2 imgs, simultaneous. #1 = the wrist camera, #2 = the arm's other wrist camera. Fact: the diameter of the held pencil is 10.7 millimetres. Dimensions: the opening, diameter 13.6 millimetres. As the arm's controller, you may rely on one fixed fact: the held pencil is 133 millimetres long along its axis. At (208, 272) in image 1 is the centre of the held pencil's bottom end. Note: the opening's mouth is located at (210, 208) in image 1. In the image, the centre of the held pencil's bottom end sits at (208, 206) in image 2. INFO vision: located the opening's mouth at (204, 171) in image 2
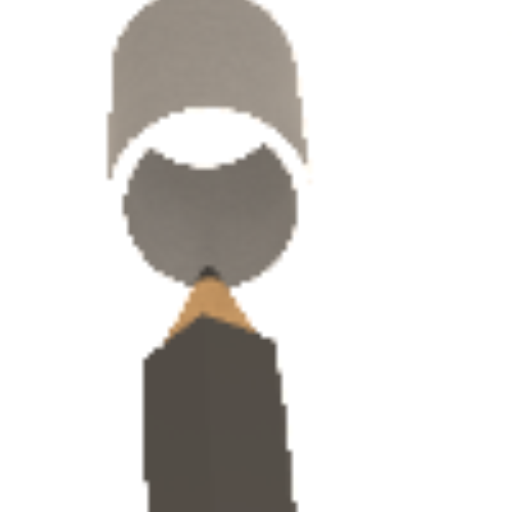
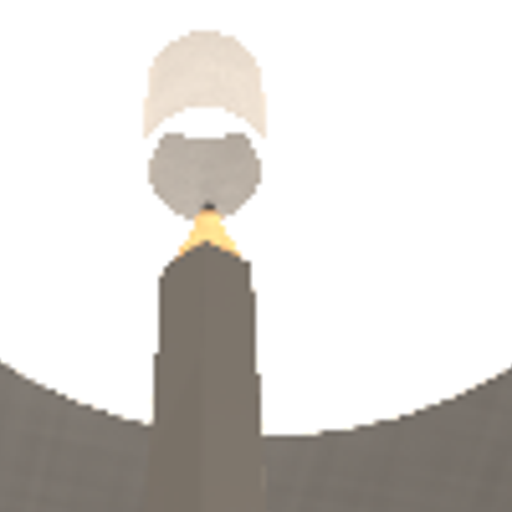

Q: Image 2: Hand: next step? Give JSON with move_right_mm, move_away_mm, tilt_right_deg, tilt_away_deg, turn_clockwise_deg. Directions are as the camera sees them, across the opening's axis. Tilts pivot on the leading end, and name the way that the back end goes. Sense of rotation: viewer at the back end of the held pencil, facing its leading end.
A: {"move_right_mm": -0.5, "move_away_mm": 0.6, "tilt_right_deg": 0, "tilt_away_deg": 0, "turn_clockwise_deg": 0}
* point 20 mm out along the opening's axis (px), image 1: (217, 320)
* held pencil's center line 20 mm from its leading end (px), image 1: (215, 395)
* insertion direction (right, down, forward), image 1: [-0.08, -0.61, 0.79]
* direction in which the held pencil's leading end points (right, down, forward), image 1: [-0.08, -0.61, 0.79]
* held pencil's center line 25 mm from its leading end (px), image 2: (208, 323)
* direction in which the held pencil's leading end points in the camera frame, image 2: [0.00, -0.29, 0.96]
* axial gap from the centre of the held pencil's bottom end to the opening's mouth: 10 mm
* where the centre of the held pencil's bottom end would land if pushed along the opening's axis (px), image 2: (208, 166)
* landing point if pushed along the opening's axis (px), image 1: (205, 216)
